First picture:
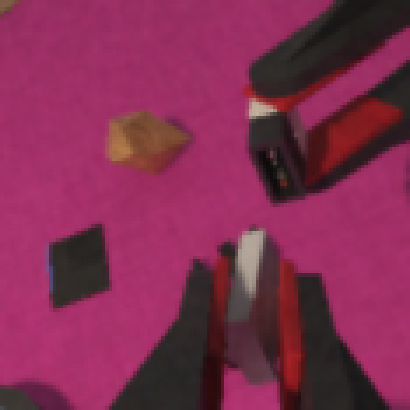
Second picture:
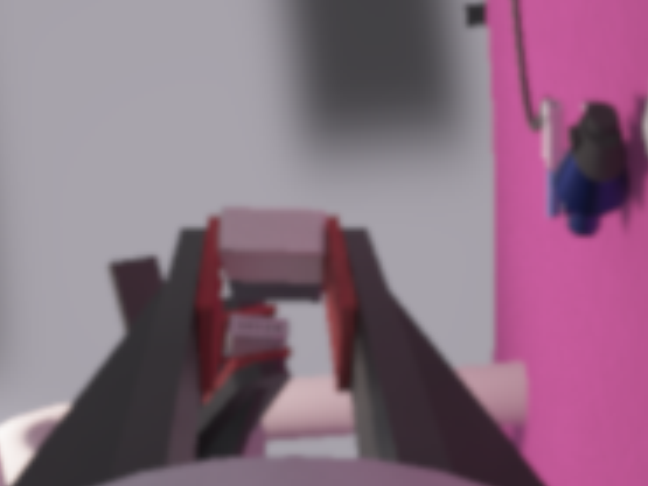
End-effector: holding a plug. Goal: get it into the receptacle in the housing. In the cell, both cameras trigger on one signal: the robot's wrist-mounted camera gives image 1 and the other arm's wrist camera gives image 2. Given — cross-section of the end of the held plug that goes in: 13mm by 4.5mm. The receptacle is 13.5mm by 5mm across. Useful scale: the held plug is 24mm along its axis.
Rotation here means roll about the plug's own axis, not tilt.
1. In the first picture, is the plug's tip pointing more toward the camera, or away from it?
Away
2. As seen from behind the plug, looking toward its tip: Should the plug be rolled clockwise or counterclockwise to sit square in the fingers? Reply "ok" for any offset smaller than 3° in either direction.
Clockwise
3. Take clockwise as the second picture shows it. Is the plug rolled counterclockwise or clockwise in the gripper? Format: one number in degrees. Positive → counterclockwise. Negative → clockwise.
-21
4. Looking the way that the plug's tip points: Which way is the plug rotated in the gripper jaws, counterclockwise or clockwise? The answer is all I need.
Counterclockwise
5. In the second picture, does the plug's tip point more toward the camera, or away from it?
Toward
